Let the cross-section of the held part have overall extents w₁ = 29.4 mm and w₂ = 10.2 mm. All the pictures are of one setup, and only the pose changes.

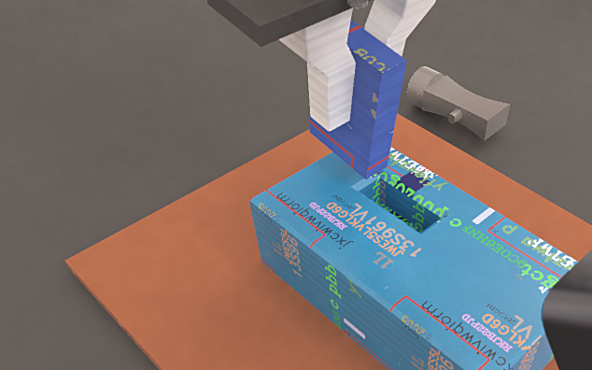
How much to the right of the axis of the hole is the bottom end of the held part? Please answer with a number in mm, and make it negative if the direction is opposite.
-18.2
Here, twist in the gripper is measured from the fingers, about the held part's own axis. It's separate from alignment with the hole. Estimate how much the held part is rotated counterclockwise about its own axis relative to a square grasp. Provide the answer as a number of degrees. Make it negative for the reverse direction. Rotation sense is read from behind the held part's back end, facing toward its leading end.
0
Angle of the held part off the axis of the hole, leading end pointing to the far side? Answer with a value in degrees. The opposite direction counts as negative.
6
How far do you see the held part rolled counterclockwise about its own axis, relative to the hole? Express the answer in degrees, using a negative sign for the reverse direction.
0
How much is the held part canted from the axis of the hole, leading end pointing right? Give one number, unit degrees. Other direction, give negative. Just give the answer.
-6
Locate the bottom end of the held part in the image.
[347, 149]
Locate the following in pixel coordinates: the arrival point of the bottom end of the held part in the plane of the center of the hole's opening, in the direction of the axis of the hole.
[348, 172]

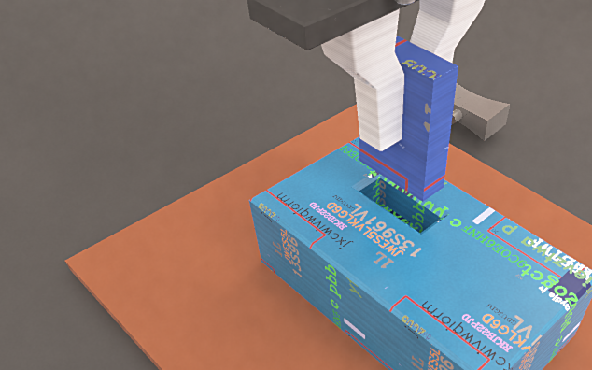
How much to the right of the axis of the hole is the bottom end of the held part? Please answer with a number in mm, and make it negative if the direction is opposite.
0.0
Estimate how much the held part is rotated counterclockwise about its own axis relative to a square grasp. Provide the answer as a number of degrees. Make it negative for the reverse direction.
0
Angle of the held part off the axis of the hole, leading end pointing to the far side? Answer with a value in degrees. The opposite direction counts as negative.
0
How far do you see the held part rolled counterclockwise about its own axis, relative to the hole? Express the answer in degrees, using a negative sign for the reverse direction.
0
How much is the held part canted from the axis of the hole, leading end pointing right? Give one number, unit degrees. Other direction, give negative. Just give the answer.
0
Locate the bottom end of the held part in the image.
[400, 173]
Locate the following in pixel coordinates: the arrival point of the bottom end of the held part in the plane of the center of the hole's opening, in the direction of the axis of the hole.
[399, 199]

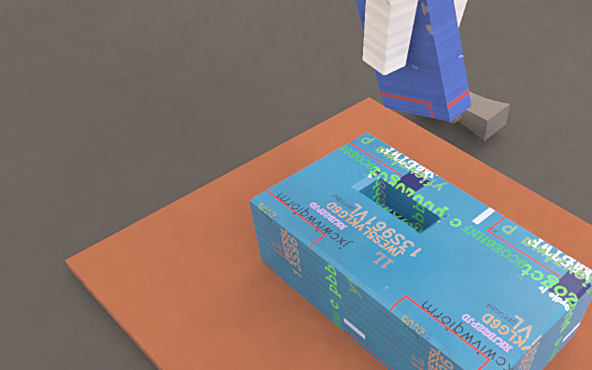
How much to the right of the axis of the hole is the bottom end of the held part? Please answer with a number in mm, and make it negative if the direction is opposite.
7.0
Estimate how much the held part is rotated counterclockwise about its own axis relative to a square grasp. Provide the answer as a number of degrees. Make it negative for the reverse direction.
-2
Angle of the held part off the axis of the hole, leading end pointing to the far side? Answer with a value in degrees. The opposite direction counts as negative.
-7
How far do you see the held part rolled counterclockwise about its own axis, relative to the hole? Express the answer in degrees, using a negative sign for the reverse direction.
0
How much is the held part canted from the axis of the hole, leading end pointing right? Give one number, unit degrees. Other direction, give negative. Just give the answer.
16
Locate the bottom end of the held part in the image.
[426, 106]
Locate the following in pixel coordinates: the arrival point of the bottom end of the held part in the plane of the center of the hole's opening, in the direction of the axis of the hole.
[420, 180]

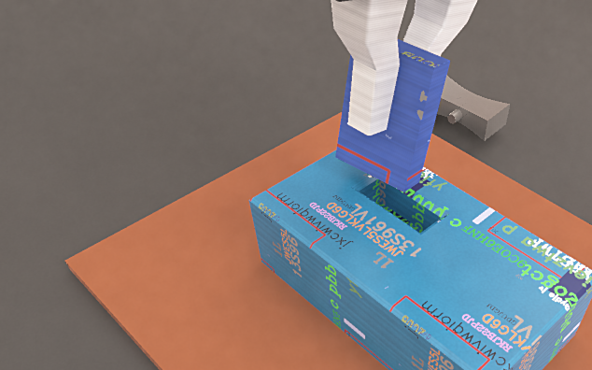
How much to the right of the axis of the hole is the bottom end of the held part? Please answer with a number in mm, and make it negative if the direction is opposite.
-8.1
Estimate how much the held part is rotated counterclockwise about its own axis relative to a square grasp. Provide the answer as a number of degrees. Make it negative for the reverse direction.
6
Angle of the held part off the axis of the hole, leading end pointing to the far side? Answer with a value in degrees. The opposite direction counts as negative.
-10
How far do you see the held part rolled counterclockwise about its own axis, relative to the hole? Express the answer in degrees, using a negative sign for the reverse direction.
10
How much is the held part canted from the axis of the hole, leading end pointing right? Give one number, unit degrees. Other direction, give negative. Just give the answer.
-9
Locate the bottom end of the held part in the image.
[377, 169]
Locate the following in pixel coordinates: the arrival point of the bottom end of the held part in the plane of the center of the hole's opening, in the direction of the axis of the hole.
[376, 183]

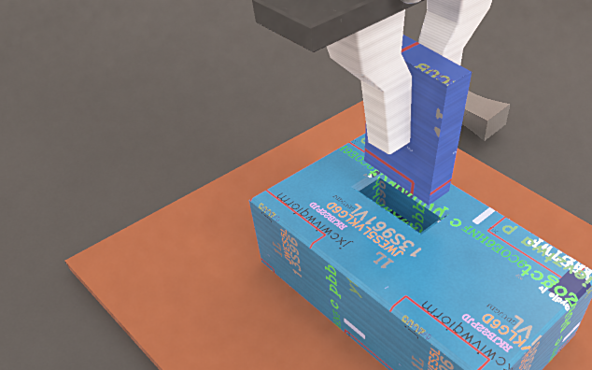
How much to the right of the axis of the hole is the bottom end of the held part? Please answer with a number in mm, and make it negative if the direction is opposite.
1.8
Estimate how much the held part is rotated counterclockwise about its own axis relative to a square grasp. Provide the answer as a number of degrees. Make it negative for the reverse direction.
0
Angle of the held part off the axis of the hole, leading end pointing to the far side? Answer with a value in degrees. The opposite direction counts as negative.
1
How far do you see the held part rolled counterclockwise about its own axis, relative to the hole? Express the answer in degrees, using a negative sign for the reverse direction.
0
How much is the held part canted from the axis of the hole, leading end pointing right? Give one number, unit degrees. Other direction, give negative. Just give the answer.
-2
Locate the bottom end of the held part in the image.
[405, 176]
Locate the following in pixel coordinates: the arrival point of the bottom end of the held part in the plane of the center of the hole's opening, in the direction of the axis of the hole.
[404, 203]

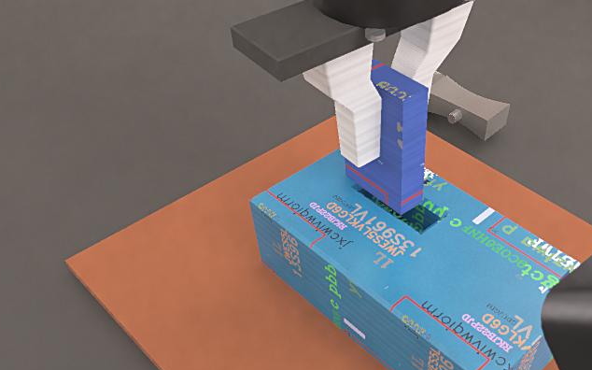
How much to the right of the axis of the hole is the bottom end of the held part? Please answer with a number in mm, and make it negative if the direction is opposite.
-5.8
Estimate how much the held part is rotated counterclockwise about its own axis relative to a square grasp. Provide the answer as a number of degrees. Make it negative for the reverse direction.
0
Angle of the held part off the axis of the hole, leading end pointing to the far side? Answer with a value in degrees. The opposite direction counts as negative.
-2
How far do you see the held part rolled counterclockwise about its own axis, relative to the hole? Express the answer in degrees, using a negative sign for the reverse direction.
-3
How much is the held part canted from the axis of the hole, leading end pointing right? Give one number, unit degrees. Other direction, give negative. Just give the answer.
2
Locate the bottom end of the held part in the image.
[383, 188]
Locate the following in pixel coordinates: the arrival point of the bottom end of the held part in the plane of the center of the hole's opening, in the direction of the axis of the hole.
[383, 190]

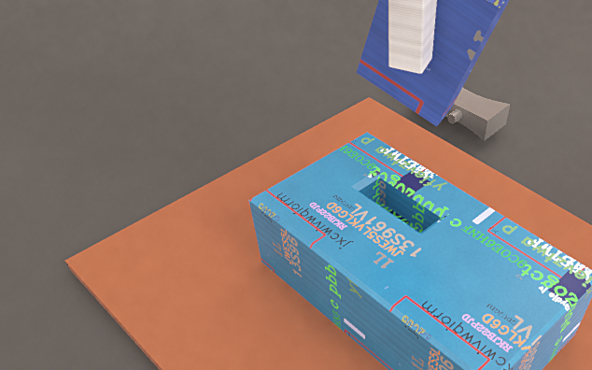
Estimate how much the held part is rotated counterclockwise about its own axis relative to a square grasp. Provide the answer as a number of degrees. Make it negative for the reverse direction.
-6
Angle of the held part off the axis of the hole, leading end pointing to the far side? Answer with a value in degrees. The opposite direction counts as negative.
13
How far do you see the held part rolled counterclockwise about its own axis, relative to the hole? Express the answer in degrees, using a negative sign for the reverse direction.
16
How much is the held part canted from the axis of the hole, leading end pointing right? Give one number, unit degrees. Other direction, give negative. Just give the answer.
-15
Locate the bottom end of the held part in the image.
[404, 90]
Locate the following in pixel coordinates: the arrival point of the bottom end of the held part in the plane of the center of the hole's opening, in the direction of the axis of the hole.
[399, 189]

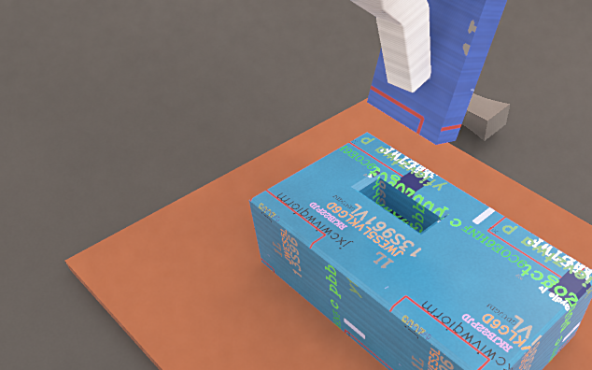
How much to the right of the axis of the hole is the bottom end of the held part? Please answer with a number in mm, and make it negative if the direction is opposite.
2.3
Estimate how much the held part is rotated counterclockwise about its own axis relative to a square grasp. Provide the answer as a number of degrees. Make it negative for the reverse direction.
-8
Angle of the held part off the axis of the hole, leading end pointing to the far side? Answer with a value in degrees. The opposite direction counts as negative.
-14
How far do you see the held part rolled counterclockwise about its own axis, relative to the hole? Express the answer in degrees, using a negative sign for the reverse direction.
0
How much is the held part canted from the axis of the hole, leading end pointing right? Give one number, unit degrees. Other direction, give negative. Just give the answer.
-14
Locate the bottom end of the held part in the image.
[410, 121]
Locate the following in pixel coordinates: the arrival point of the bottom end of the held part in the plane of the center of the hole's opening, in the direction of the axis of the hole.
[405, 197]
